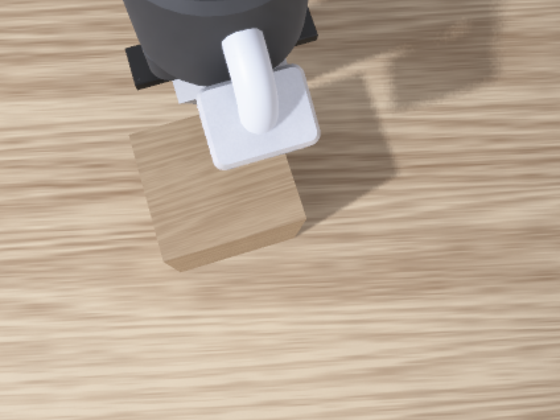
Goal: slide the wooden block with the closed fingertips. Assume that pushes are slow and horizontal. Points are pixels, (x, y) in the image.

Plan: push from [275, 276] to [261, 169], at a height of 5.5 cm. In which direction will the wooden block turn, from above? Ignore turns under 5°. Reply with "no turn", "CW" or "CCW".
CCW
